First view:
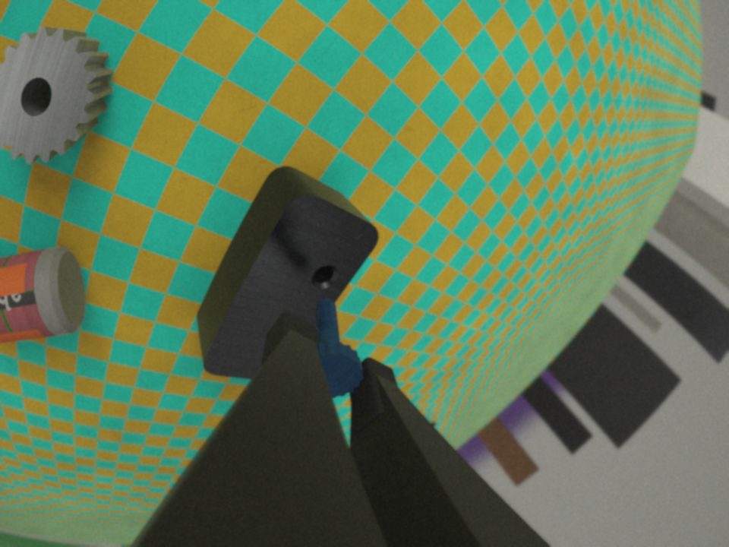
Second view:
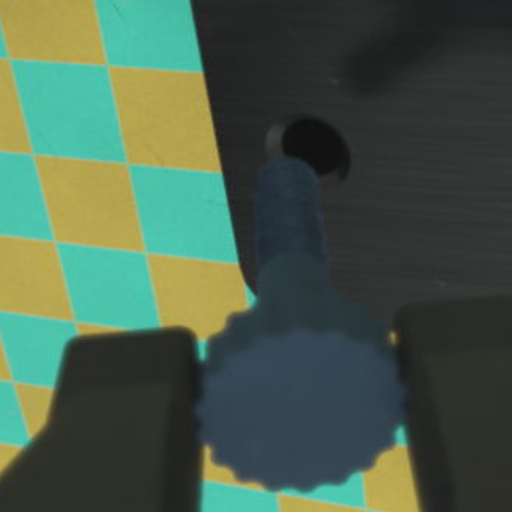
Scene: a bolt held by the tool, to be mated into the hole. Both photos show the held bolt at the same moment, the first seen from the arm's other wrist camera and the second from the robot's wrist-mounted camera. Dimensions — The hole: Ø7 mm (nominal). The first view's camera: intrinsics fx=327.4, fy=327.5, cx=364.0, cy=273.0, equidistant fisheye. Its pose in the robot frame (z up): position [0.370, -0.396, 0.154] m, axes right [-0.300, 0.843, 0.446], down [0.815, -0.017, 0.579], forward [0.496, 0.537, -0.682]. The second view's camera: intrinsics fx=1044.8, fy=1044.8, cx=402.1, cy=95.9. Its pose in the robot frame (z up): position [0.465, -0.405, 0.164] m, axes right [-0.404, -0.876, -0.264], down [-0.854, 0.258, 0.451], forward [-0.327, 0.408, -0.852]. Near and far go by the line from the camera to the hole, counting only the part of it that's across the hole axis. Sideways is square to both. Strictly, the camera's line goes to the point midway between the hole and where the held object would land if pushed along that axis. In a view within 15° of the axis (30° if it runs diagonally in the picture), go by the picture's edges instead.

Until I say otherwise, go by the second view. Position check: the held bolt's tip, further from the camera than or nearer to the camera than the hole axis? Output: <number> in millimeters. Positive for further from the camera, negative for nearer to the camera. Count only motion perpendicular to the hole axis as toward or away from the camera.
-4
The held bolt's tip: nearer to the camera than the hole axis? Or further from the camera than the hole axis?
Nearer
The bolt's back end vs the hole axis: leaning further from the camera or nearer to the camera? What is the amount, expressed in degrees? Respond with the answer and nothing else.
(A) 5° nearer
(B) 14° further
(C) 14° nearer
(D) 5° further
C
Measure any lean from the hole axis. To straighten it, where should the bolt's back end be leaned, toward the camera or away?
It should be leaned away from the camera.
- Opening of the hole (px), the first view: (325, 277)
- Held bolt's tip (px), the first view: (326, 306)
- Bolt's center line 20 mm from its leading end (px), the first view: (329, 347)
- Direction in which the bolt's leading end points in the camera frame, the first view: [-0.14, -0.43, 0.89]
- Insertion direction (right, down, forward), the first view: [-0.45, -0.58, 0.68]
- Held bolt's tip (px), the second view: (286, 183)
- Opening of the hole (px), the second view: (307, 153)
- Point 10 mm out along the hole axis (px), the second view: (272, 204)
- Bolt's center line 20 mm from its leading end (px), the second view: (296, 315)
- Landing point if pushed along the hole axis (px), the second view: (326, 124)
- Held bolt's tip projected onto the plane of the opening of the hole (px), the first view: (313, 283)
